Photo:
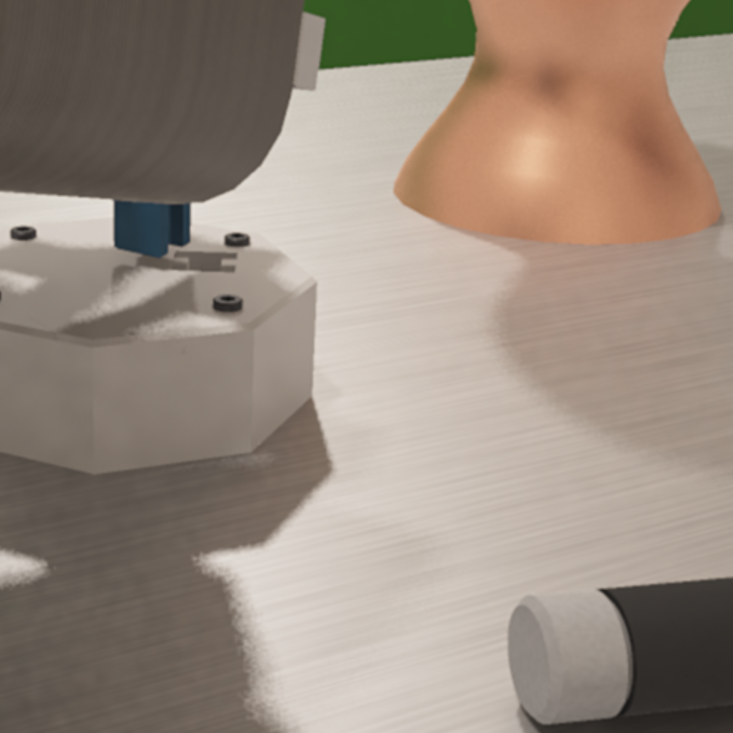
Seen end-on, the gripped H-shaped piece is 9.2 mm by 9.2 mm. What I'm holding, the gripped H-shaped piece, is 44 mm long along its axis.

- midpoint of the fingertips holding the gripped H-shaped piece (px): [166, 65]
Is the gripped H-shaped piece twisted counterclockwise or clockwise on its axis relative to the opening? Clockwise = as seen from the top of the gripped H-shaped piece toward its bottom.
clockwise
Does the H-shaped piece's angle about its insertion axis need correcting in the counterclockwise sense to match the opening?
Yes.
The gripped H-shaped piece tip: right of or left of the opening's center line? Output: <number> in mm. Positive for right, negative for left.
-8.7
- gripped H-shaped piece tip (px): [152, 247]
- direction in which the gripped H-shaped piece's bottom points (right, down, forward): [-0.02, 0.91, 0.40]
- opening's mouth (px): [204, 261]
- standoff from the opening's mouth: 2.0 mm
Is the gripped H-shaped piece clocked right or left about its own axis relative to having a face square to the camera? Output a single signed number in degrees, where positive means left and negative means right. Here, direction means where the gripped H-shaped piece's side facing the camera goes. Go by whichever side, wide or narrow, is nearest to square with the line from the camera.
34
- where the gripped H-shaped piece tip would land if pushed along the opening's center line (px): [152, 259]
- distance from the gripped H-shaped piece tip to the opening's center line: 8.7 mm
